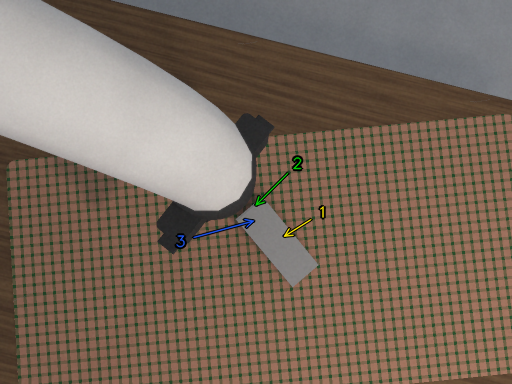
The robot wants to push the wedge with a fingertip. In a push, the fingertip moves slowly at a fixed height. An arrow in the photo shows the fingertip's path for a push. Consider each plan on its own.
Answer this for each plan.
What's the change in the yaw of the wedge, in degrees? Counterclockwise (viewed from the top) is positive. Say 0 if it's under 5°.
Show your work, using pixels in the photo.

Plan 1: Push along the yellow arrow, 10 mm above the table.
Center of mass: (270, 233)
Path: (311, 219) to (284, 236)
Looking along the push, its line passes 9 mm left of the center of mass.
Pushing on the left turns it clockwise.
Answer: -12

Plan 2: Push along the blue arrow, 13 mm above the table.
Center of mass: (270, 233)
Path: (193, 237) to (253, 221)
Looking along the push, its line passes 16 mm left of the center of mass.
Pushing on the left turns it clockwise.
Answer: -23
